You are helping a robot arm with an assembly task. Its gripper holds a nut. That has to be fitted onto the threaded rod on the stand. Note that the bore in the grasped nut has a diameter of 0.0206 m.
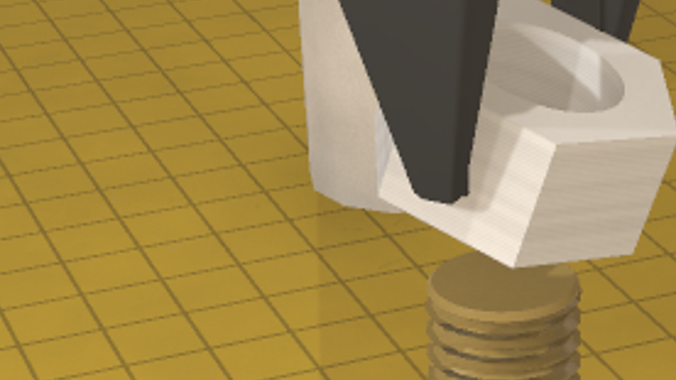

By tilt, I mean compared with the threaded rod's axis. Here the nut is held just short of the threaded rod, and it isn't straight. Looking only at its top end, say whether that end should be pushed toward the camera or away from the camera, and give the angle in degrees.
Away from the camera, 6°

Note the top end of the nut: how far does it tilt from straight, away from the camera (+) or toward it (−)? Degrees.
-6°

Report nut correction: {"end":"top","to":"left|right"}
{"end":"top","to":"left"}

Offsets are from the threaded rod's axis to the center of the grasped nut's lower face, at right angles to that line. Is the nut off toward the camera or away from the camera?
away from the camera

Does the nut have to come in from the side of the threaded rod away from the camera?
Yes
